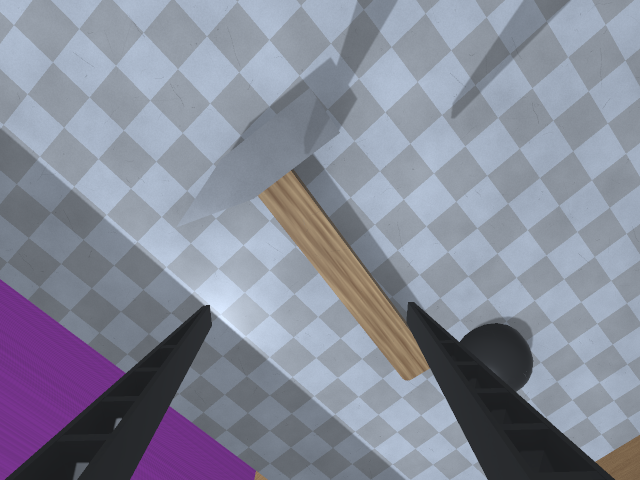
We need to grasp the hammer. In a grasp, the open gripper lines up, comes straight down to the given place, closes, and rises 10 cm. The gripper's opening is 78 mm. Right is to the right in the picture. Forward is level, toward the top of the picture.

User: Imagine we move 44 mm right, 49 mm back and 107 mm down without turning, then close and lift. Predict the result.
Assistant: It swings in the fingers, since they grip too far from its center of mass.

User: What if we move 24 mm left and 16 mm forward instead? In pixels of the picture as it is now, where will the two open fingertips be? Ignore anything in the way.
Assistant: (144, 277) and (349, 275)

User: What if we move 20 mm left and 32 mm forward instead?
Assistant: (148, 238) and (361, 236)

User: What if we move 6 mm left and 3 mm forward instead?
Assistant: (194, 309) and (392, 306)

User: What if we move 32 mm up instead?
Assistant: (177, 370) and (438, 365)
